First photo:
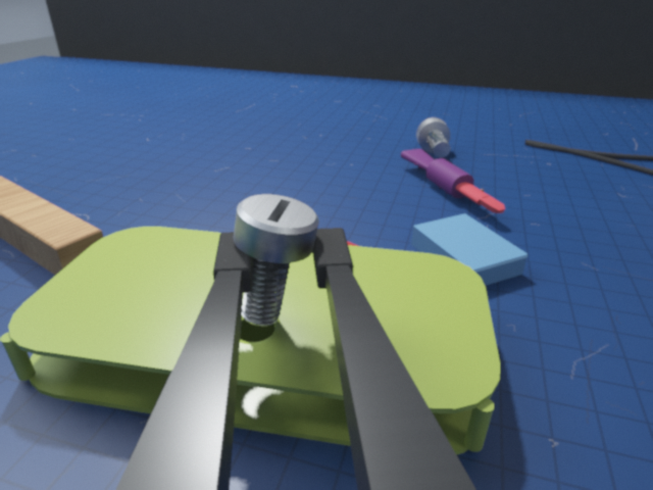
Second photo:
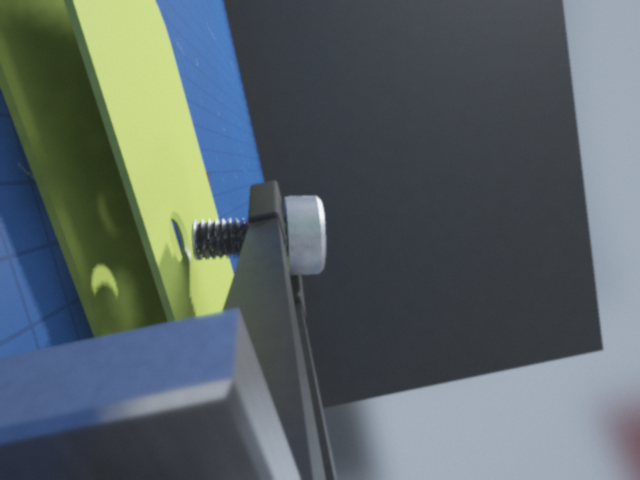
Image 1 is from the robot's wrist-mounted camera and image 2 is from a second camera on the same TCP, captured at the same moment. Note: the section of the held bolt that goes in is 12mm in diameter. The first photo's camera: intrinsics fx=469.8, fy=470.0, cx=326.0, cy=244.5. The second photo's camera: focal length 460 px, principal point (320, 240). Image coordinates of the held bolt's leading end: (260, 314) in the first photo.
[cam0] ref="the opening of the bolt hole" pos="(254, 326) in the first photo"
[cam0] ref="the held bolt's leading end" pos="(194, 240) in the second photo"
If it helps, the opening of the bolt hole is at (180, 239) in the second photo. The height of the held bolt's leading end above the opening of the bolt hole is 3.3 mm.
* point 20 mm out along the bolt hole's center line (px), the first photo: (250, 273)
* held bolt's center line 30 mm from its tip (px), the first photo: (275, 229)
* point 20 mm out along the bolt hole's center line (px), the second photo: (250, 225)
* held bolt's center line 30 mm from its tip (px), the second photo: (300, 235)
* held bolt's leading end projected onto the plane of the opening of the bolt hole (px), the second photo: (183, 243)
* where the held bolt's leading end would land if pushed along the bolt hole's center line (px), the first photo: (261, 322)
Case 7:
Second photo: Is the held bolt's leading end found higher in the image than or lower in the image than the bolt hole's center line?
lower
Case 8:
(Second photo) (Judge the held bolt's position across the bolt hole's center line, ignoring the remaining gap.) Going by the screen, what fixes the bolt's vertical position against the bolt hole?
Bring it higher
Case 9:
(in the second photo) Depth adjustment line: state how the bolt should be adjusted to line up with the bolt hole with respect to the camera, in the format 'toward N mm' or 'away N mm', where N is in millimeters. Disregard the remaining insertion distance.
toward 2.2 mm
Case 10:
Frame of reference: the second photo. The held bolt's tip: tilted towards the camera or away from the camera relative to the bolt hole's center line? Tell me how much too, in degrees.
towards, 7°
